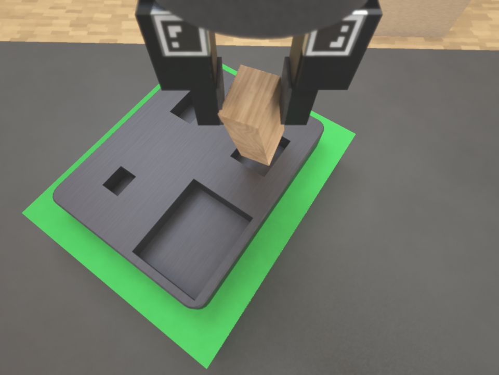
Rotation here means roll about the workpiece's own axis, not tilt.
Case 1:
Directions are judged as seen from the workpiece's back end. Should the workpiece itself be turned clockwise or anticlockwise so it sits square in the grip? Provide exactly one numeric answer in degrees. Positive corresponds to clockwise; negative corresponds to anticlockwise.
-24

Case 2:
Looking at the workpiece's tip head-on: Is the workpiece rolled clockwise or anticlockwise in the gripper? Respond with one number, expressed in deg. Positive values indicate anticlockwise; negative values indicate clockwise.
24
